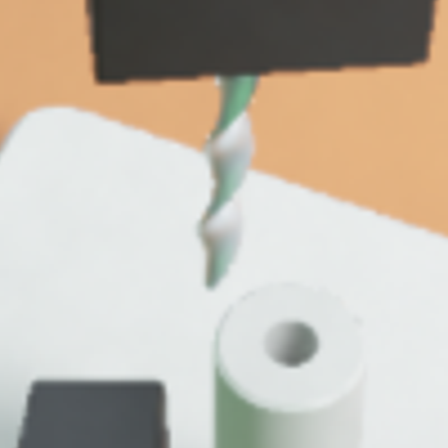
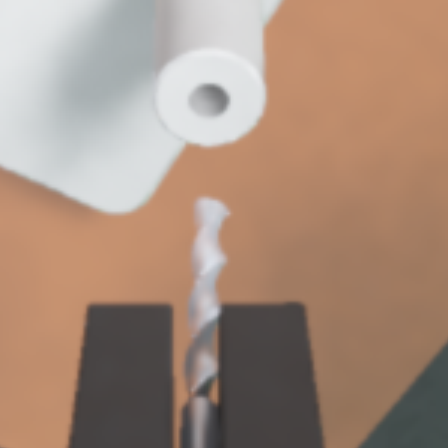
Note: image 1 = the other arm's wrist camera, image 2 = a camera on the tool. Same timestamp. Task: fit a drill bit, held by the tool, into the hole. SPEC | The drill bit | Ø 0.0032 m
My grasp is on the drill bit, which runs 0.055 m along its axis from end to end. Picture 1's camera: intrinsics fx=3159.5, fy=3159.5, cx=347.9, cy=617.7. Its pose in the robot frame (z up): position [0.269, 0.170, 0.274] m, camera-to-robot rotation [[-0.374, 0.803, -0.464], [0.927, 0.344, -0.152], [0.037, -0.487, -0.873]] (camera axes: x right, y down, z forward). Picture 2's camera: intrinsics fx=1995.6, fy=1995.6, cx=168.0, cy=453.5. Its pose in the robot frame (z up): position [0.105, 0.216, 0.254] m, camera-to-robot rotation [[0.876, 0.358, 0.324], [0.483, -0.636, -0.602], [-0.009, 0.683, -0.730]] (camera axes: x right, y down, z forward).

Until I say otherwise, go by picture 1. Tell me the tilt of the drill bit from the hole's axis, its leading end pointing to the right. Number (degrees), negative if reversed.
-3
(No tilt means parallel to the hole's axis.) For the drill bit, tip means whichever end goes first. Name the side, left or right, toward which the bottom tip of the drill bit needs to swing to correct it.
right
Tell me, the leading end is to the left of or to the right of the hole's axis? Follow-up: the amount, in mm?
5.2 mm left
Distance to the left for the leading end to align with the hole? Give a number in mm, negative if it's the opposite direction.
-5.2
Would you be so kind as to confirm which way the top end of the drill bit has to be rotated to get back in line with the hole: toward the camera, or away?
Toward
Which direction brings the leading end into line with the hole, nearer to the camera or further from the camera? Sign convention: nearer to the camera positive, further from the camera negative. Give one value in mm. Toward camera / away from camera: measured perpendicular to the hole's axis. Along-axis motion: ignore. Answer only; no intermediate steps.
-0.9
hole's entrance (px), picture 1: (291, 343)
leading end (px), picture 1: (214, 272)
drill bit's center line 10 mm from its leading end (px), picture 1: (224, 173)
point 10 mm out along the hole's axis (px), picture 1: (294, 256)
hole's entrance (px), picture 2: (209, 100)
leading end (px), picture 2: (211, 206)
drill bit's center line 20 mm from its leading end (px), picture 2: (204, 335)
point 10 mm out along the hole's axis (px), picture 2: (209, 162)
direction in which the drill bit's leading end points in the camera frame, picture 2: [0.04, -0.63, 0.77]
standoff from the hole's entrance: 9.3 mm
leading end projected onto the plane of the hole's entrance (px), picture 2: (210, 148)
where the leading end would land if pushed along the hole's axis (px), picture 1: (214, 352)
